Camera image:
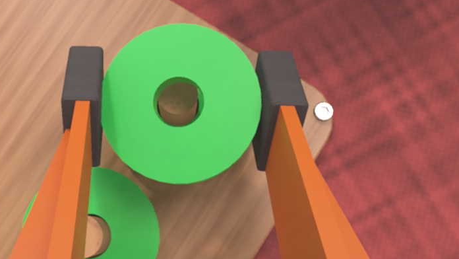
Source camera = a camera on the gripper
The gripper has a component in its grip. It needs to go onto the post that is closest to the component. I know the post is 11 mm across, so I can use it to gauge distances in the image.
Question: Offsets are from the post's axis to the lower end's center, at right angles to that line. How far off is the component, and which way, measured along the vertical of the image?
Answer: 5 mm toward the bottom
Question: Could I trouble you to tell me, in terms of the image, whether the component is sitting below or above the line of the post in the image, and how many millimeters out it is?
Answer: Below, 5 mm
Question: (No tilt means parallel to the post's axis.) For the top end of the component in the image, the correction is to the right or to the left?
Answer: right
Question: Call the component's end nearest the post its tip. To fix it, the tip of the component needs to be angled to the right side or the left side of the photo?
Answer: It needs to be angled to the left side.
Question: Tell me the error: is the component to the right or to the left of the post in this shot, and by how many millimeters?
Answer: To the right, 1 millimeter
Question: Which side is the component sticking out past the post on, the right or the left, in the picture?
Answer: right
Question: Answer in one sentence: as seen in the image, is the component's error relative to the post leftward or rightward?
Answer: Its error is rightward.
